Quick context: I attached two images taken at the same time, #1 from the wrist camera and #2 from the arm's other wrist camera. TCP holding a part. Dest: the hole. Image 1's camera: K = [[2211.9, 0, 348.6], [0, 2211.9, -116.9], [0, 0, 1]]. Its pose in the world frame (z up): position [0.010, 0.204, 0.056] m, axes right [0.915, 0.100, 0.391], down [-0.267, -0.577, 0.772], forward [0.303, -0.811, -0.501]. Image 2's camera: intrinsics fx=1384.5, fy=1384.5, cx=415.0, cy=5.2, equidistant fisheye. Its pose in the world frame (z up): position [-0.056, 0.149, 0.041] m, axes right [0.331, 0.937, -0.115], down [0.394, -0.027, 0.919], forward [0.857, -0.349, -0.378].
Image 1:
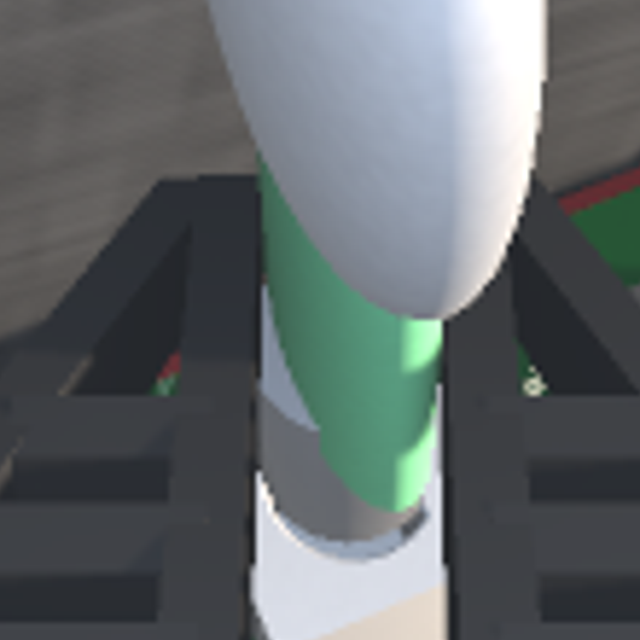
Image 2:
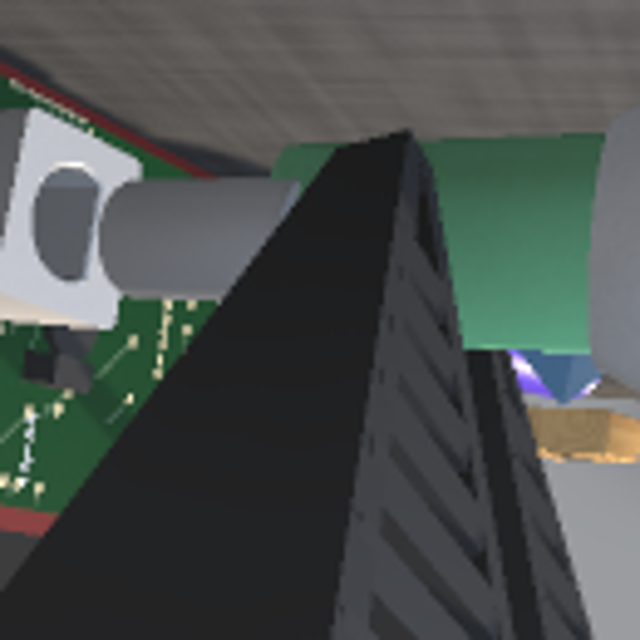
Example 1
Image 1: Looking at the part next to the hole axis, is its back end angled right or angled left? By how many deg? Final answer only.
1 degree right
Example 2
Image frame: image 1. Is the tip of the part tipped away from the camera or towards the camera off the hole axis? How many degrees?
1 degree towards
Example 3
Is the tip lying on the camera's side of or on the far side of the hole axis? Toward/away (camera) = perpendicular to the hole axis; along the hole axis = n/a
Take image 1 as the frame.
Camera's side
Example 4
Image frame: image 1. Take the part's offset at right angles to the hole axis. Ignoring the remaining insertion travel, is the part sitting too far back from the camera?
No.
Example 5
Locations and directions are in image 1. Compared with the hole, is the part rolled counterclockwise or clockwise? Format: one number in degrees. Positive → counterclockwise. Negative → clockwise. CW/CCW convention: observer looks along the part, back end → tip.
-4
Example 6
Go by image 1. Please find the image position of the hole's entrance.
(351, 471)
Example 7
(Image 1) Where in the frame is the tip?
(348, 456)
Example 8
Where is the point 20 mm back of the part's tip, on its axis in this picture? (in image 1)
(348, 314)
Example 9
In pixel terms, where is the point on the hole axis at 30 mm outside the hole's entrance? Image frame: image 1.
(344, 268)
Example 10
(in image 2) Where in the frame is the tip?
(132, 238)
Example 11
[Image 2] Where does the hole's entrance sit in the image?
(72, 222)
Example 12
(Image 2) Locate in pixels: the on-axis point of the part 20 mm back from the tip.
(345, 241)
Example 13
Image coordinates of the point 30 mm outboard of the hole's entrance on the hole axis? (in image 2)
(378, 226)
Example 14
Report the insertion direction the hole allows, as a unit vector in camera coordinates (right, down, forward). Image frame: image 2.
[-0.89, 0.07, 0.45]
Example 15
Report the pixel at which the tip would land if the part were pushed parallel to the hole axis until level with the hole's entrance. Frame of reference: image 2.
(64, 236)
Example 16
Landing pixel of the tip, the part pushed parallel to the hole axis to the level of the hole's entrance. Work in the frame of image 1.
(349, 499)
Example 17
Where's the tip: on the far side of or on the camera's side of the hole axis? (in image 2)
Camera's side
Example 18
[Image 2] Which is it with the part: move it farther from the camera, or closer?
Move it farther from the camera, 1.1 mm.
